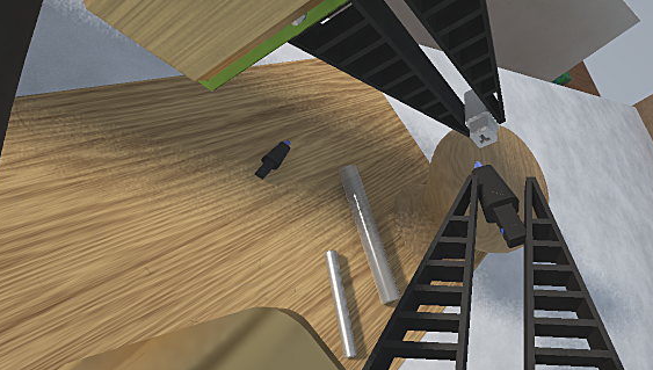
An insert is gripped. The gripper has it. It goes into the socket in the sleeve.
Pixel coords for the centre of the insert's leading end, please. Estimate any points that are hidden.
[476, 162]

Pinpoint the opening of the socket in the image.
[483, 138]

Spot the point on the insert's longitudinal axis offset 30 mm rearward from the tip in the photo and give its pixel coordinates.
[507, 220]

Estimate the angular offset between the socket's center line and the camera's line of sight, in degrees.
46°

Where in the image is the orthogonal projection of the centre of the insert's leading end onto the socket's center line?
[485, 161]

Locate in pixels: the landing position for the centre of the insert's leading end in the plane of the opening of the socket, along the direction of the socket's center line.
[475, 139]

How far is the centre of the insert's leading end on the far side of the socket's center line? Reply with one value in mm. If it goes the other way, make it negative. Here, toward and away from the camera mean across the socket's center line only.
0.5

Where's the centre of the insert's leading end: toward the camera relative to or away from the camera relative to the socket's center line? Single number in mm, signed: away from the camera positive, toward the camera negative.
0.5

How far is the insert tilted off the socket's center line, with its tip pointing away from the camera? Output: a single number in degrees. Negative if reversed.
9

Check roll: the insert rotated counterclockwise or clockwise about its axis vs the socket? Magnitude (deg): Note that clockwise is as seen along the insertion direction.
Unclear from this view: probably between 33° clockwise and 6° counterclockwise. I'd look again from closer, or from another side.

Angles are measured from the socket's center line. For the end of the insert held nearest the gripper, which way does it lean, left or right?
right

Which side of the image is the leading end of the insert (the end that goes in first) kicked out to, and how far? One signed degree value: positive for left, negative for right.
17°

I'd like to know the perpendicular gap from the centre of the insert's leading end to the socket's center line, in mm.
3.2 mm
